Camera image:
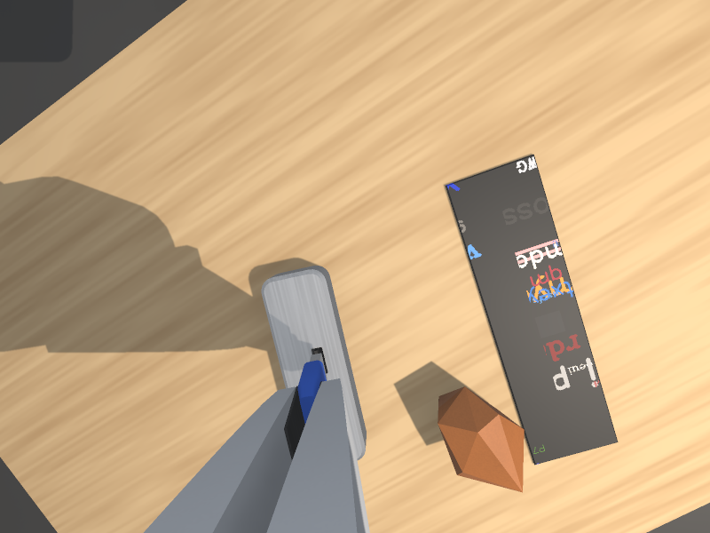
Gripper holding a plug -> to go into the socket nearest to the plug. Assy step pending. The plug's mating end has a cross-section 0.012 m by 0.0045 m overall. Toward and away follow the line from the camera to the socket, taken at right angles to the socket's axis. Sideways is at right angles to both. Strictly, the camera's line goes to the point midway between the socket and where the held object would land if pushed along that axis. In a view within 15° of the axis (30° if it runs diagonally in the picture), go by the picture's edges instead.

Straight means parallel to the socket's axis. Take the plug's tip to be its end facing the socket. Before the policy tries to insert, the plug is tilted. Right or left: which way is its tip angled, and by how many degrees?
Left, 4.6 degrees
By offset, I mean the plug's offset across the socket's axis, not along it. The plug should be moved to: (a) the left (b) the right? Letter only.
a
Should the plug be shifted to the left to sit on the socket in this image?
Yes
